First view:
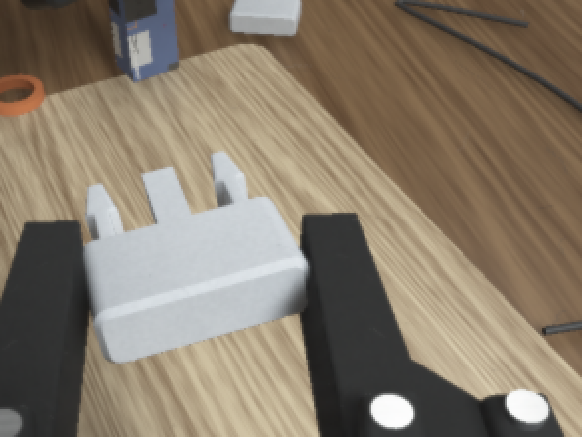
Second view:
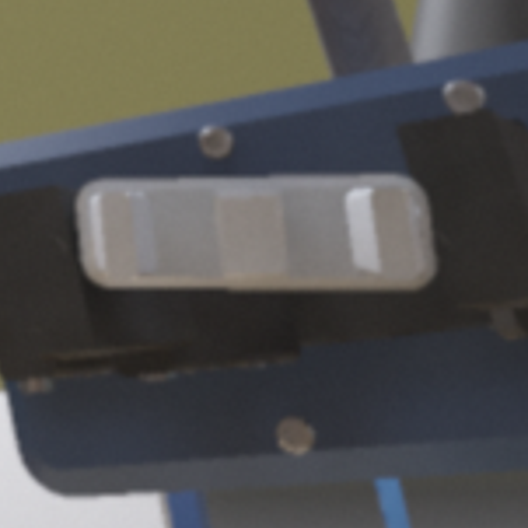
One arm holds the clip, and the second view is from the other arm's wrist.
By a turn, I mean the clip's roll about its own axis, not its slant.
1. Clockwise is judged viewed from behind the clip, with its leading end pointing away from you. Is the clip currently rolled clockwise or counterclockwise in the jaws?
counterclockwise
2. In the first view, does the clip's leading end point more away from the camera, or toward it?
away
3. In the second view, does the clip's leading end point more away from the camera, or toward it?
toward
